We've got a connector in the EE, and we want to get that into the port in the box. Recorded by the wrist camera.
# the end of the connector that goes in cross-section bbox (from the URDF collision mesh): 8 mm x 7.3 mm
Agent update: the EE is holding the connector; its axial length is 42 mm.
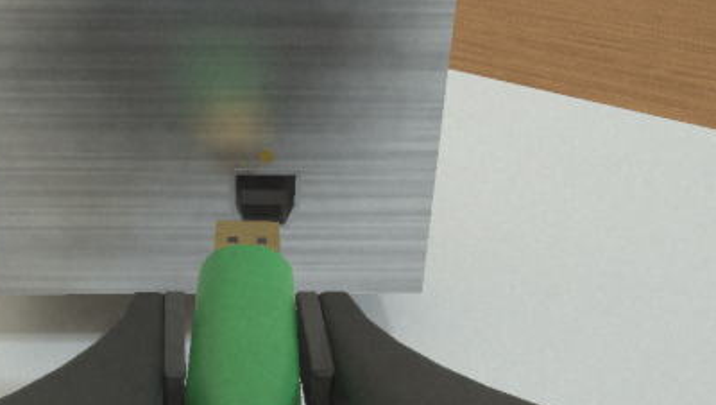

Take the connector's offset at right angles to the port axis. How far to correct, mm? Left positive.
-3 mm
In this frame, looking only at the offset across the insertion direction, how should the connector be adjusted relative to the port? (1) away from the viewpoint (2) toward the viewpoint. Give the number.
1
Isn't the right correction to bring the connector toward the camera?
No
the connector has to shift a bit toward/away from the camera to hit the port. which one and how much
away, 1 mm
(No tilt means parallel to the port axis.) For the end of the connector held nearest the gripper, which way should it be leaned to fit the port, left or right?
right
